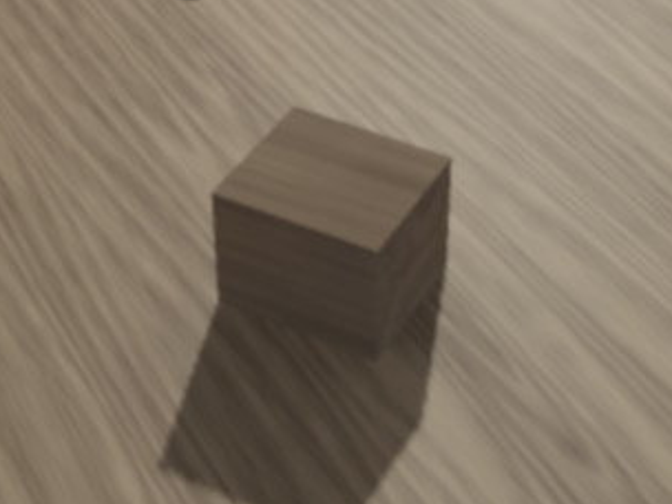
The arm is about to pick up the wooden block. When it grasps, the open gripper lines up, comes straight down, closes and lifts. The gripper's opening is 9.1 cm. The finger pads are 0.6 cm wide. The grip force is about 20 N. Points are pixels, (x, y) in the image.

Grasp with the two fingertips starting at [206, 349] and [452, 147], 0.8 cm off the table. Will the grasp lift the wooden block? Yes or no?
Yes
